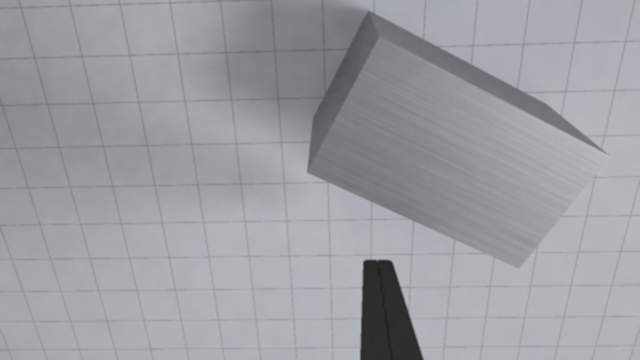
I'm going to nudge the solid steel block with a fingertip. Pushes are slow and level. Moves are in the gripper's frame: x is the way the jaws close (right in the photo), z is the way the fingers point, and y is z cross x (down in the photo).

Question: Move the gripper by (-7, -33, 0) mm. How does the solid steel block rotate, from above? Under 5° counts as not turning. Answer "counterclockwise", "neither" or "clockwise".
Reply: clockwise

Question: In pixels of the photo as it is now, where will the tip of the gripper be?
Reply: (348, 133)

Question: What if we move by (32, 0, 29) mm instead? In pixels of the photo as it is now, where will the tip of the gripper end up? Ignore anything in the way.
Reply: (482, 208)

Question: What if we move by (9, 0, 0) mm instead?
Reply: (414, 269)

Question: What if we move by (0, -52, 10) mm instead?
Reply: (382, 30)

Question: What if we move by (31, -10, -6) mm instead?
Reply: (527, 248)

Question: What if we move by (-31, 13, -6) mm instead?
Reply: (244, 327)
